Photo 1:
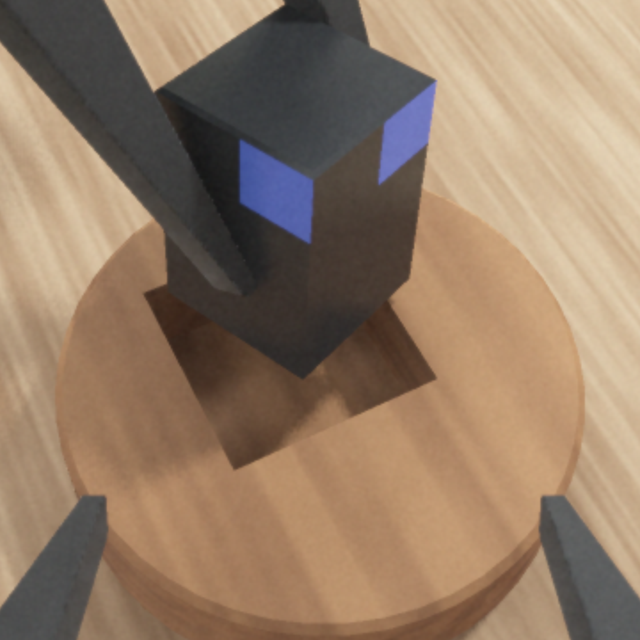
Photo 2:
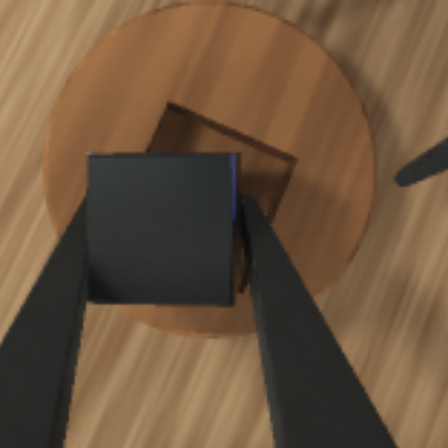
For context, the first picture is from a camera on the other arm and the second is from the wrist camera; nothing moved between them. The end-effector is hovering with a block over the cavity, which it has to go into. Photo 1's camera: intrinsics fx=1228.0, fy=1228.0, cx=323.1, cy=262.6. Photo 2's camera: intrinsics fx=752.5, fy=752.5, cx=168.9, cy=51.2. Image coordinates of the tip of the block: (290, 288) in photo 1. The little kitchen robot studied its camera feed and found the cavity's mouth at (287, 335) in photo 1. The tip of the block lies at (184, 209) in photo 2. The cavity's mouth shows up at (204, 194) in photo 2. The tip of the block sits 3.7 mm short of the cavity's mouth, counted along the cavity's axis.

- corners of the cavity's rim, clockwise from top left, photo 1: (142, 293), (334, 216), (437, 378), (234, 470)
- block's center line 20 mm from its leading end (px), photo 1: (294, 179)
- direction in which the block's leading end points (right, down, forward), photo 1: [-0.04, 0.69, 0.72]
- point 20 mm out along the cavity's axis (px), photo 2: (209, 191)
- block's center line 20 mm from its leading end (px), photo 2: (171, 219)
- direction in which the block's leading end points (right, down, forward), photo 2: [0.14, 0.12, 0.98]
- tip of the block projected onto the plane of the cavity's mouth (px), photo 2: (184, 209)
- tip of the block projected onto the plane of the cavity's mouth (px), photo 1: (289, 302)
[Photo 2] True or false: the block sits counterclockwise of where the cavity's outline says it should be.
True.
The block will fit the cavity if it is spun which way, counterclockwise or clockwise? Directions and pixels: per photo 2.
clockwise
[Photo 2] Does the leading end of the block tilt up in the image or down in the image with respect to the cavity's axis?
up
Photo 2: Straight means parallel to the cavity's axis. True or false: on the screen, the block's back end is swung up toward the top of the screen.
False
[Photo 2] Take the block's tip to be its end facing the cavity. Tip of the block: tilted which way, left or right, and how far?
8° to the right
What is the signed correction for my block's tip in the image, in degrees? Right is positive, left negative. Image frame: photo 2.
-8°
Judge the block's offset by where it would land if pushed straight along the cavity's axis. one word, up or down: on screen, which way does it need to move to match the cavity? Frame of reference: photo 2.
up
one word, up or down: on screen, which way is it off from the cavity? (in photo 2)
down
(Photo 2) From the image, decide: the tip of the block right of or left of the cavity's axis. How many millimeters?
4.3 mm left
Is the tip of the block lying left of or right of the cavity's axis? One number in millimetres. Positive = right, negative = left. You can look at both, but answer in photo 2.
-4.3
